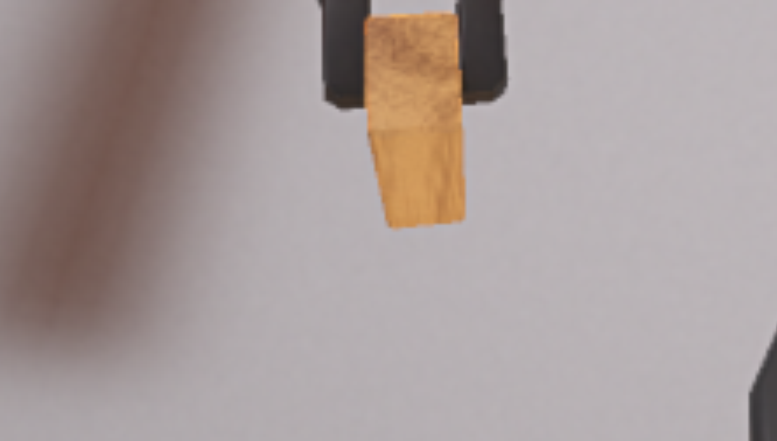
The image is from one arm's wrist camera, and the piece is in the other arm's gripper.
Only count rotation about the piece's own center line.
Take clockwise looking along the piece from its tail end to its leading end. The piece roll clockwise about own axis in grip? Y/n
Yes
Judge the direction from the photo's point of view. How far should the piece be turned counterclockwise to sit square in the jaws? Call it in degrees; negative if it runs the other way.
-5
